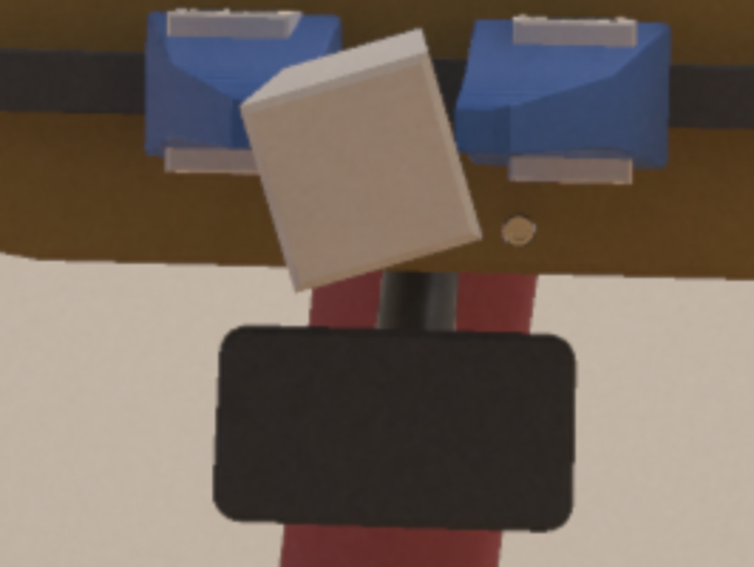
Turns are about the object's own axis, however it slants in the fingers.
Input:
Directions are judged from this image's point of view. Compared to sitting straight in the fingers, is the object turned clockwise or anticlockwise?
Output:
anticlockwise
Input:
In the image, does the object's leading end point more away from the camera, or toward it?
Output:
toward
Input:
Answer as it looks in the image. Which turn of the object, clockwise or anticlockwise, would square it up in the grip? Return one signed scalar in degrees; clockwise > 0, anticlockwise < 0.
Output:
+18
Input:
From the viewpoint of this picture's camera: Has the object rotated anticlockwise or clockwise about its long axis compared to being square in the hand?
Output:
anticlockwise
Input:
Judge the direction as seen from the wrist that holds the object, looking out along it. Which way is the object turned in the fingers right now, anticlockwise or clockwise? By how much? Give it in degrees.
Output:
18 degrees clockwise
